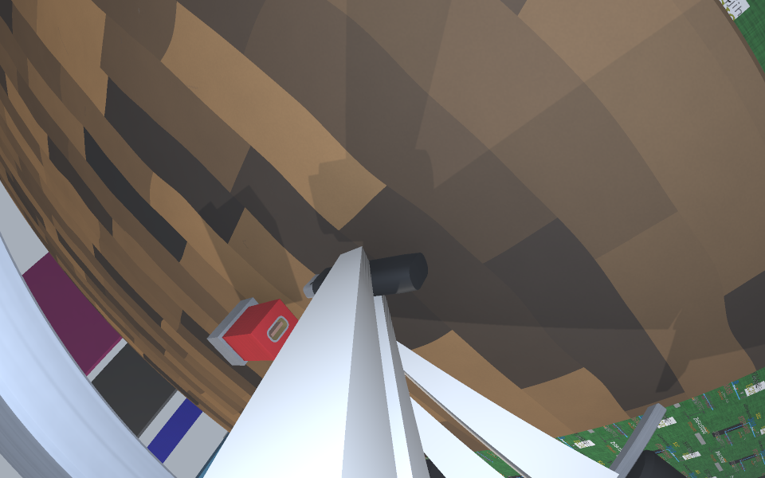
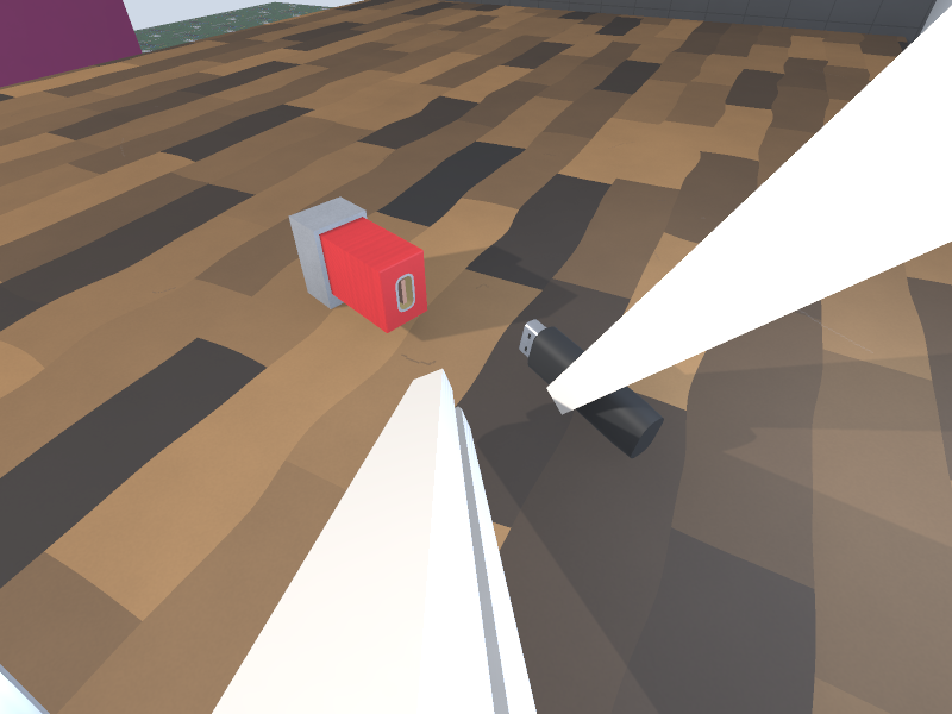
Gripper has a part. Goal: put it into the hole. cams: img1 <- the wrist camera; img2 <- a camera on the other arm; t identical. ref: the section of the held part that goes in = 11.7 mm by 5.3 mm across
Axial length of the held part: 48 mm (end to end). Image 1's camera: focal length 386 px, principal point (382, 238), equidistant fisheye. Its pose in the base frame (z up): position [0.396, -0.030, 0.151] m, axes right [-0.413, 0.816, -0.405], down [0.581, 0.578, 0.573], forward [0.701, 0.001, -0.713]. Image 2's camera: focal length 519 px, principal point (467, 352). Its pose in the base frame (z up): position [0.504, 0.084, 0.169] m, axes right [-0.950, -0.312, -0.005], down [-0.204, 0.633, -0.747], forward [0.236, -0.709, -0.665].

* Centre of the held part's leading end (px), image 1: (312, 286)
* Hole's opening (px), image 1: (278, 329)
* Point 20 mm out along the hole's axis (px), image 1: (301, 325)
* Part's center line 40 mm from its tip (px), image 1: (398, 274)
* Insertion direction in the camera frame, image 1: [-0.74, 0.26, 0.63]
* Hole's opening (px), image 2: (405, 293)
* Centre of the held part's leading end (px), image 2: (527, 334)
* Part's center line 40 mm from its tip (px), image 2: (623, 418)
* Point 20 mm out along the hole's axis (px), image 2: (446, 318)
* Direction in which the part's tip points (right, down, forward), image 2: [-0.59, -0.59, 0.56]
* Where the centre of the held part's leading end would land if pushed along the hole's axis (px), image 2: (440, 283)
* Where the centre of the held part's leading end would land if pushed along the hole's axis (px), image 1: (262, 300)

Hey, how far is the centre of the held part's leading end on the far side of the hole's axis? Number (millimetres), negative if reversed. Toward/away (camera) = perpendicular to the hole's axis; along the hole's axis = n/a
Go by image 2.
+14

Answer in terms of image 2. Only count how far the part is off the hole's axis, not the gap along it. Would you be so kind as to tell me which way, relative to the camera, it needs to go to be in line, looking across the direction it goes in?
Toward the camera

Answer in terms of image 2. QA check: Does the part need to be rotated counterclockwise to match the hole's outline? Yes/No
Yes

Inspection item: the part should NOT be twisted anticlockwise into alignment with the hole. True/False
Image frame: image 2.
False

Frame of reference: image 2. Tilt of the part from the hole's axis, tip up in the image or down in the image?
Up

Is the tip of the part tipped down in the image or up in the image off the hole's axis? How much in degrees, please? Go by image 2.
Up, 9°

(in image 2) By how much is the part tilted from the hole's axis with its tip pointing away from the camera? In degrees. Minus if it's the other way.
+3

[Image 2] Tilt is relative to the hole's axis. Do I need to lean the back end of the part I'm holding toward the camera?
No.
